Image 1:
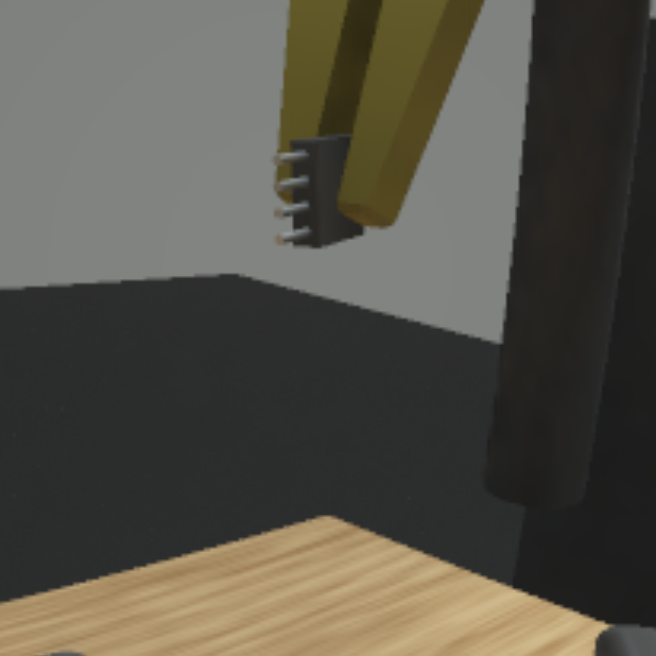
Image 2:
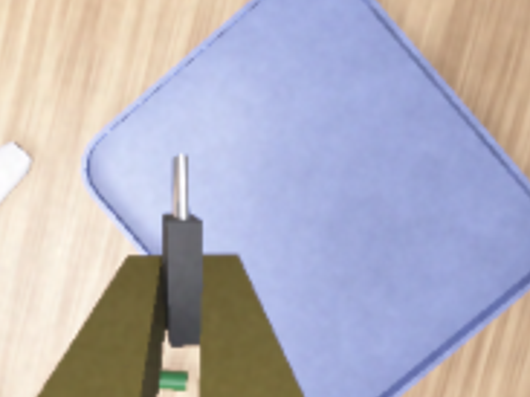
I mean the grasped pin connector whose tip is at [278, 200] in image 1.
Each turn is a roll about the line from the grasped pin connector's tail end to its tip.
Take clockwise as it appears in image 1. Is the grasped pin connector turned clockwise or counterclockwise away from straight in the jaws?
counterclockwise
